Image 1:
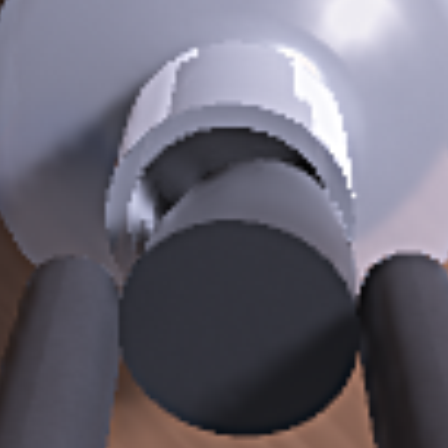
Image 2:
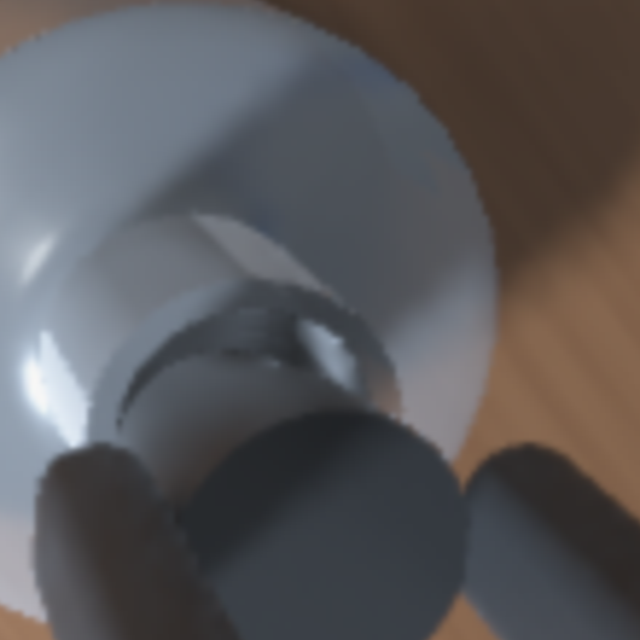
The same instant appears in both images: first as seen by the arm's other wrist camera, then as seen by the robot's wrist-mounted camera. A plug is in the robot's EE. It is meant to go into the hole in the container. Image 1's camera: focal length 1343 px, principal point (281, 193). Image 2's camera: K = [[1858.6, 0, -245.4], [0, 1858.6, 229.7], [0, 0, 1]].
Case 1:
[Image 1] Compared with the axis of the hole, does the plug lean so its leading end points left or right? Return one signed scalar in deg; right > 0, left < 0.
5

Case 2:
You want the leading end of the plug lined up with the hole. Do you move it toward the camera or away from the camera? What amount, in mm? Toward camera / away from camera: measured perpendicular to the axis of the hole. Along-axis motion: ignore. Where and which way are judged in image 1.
away, 0.2 mm

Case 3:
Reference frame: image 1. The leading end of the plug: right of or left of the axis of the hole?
right

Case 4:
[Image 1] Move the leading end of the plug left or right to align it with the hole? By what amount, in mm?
left, 3.6 mm

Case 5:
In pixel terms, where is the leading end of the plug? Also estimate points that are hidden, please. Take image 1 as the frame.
(261, 235)

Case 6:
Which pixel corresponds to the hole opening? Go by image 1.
(230, 221)

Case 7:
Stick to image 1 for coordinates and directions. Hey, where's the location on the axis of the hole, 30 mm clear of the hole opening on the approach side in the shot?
(221, 350)

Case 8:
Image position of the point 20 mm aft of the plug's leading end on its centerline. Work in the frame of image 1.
(240, 319)

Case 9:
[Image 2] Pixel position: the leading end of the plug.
(216, 450)

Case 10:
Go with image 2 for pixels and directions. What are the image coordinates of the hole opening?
(243, 432)

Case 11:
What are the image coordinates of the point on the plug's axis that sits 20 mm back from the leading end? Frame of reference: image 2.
(307, 543)

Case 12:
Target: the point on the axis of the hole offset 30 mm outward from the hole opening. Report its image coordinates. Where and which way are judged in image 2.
(355, 576)

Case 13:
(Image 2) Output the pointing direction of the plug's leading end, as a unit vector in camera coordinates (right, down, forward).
[-0.12, -0.25, 0.96]

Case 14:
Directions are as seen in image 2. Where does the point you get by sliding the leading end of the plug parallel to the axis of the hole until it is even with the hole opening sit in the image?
(204, 433)

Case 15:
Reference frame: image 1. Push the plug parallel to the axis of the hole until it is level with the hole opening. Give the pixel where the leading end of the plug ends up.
(261, 220)

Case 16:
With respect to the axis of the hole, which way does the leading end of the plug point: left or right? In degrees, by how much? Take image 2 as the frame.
left, 5°
